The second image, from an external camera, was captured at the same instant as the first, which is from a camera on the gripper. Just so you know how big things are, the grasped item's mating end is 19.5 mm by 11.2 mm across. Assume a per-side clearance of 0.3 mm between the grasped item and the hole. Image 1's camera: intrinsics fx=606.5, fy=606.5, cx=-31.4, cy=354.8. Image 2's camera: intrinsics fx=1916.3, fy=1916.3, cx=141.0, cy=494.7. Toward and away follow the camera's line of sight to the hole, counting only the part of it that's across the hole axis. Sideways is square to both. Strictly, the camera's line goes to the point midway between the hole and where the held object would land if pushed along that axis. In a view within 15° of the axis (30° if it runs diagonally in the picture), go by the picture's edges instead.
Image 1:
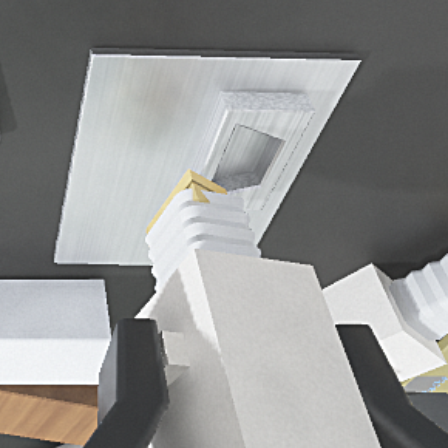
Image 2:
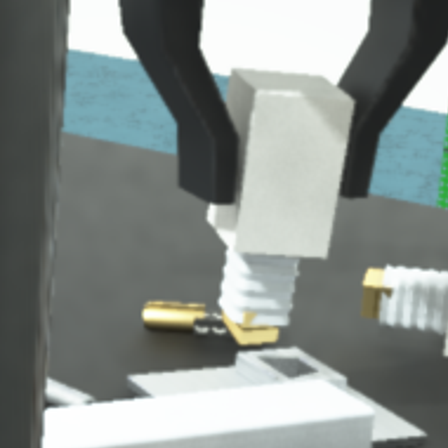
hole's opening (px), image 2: (291, 364)
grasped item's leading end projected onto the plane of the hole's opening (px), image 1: (179, 170)
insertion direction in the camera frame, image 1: [0.03, -0.83, 0.56]
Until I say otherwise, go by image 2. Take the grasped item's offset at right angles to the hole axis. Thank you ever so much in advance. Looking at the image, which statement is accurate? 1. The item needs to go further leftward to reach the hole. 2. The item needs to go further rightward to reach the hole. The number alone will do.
2
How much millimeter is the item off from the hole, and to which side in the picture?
11.8 mm to the left
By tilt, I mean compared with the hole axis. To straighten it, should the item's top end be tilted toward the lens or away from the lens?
Away from the lens, 3 degrees.
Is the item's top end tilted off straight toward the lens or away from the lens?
Toward the lens, 3 degrees.
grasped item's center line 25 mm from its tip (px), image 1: (211, 292)
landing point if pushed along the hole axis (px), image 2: (247, 371)
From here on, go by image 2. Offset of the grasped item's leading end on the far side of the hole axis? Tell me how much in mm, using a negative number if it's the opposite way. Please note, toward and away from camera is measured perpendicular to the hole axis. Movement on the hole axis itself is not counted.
-9.3
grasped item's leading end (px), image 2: (250, 332)
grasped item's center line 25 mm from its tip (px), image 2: (265, 243)
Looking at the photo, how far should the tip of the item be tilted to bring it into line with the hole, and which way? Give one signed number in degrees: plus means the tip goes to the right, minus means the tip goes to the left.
4°
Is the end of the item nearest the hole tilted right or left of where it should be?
left
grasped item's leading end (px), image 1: (187, 202)
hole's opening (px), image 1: (246, 164)
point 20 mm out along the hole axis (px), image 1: (267, 225)
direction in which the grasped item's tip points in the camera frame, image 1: [-0.02, -0.87, 0.50]
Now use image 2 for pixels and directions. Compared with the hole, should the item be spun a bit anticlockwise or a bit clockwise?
anticlockwise
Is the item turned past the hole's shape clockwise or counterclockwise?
clockwise
